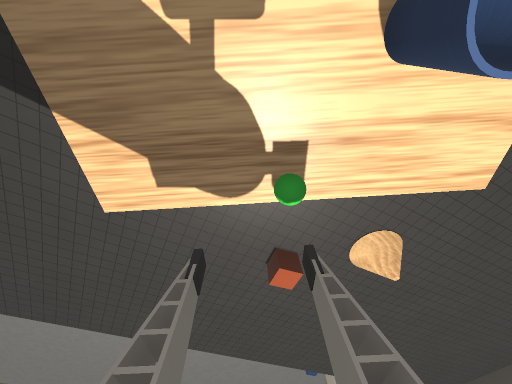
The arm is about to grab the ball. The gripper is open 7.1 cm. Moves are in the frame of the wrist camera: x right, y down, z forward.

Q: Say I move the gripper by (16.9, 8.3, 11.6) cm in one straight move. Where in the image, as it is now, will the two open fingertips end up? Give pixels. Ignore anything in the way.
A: (357, 291) and (410, 289)

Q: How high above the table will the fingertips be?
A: 4.5 cm

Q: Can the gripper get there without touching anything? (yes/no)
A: yes

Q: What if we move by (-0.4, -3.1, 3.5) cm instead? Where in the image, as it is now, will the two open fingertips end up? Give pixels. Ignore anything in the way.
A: (210, 210) and (289, 207)

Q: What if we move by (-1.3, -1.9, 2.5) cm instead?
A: (197, 224) and (281, 222)
